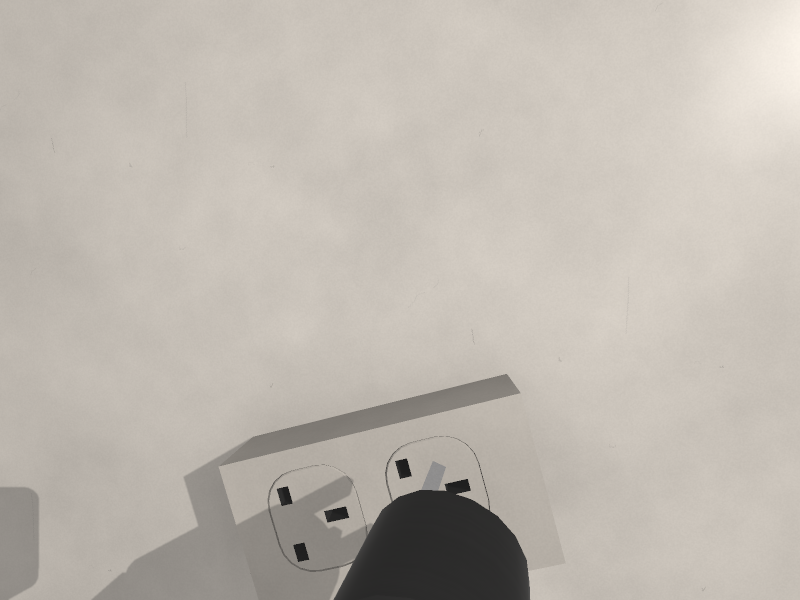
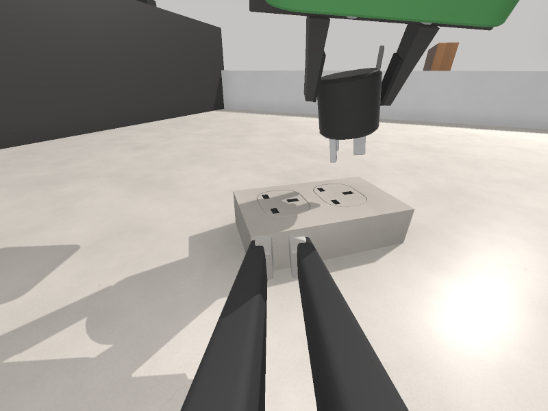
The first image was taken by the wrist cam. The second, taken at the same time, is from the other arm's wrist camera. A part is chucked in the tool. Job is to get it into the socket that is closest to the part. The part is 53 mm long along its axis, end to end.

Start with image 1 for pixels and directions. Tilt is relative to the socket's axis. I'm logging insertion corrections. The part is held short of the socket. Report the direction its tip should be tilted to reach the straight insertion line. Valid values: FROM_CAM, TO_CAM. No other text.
FROM_CAM
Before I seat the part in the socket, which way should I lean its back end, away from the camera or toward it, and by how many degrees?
Toward the camera, by 2.8 degrees.
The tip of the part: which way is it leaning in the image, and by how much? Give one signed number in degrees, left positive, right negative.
-10.8°
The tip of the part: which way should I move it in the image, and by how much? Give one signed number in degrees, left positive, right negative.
10.8°
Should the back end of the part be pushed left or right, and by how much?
Right, 10.8°
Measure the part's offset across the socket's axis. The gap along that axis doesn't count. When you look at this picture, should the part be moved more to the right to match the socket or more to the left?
left
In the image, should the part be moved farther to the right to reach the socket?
No
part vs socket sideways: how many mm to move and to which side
5.2 mm, left
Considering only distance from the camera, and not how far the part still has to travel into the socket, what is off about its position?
It is too close to the camera
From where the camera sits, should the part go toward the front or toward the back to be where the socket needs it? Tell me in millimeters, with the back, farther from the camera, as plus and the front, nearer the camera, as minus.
+7.2 mm
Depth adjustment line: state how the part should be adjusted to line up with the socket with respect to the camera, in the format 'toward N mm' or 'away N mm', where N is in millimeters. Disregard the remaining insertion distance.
away 7.2 mm
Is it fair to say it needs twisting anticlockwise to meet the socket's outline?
Yes
